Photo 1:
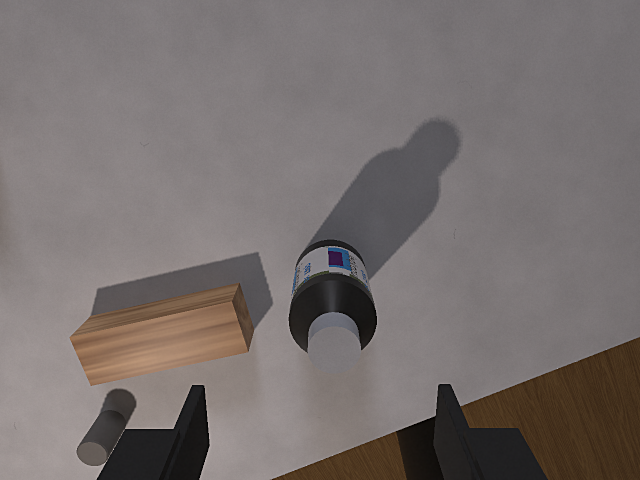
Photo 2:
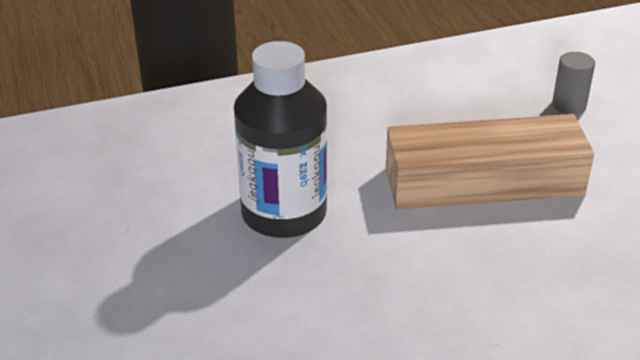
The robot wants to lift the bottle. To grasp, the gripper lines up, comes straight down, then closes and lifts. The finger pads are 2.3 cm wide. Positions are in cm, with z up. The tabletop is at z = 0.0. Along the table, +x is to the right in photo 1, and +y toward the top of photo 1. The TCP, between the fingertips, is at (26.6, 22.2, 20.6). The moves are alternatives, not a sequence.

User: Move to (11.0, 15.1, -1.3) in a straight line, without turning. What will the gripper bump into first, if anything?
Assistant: The block

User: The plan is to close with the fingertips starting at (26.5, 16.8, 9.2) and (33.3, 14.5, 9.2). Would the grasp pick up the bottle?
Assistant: No

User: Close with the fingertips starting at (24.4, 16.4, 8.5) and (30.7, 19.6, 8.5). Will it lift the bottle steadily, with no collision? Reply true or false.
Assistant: true

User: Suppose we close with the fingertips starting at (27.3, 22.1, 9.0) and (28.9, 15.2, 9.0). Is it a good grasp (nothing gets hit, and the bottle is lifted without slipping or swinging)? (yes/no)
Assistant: yes

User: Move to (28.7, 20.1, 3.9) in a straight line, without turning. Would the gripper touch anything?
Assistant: Yes.

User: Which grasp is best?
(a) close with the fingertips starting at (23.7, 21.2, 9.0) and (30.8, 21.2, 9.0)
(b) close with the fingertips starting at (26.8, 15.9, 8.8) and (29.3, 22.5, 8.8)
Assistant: (b)

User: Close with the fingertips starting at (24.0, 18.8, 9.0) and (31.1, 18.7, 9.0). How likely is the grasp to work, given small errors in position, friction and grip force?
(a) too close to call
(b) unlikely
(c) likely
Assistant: c

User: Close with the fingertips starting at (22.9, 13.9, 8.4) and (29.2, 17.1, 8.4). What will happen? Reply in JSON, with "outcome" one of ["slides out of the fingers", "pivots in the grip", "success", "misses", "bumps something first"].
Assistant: {"outcome": "bumps something first"}

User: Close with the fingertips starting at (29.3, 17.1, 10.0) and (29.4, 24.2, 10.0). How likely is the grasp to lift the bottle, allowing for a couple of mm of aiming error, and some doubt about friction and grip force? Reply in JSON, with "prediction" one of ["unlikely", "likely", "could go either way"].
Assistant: {"prediction": "unlikely"}

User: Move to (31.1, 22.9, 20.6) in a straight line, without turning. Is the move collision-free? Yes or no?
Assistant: Yes

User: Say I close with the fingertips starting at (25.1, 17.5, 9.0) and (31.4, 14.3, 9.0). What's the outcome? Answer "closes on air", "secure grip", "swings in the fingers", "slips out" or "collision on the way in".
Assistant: slips out

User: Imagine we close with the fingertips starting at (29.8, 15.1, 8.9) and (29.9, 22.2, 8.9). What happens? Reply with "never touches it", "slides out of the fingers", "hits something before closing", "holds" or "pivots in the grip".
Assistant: slides out of the fingers

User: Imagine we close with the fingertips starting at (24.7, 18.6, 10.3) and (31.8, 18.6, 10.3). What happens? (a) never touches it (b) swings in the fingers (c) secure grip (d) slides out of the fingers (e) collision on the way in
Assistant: c

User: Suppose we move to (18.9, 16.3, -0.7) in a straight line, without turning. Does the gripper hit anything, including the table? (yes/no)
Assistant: yes
